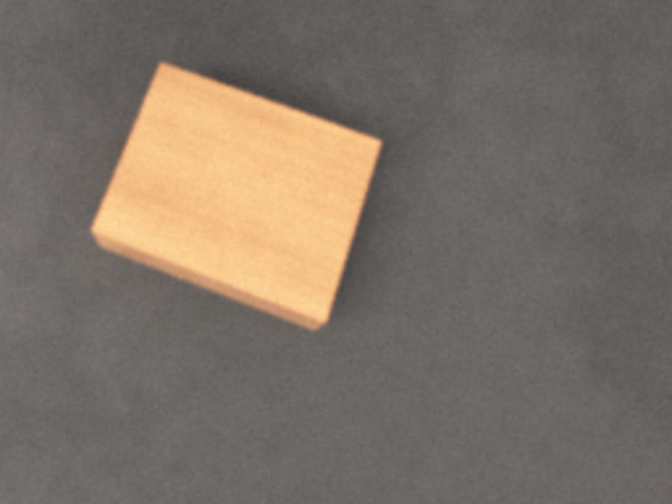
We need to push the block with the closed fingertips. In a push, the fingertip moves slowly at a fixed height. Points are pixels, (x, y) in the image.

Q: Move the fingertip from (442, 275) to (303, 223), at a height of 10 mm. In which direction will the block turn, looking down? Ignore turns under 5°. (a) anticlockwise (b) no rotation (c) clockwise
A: b
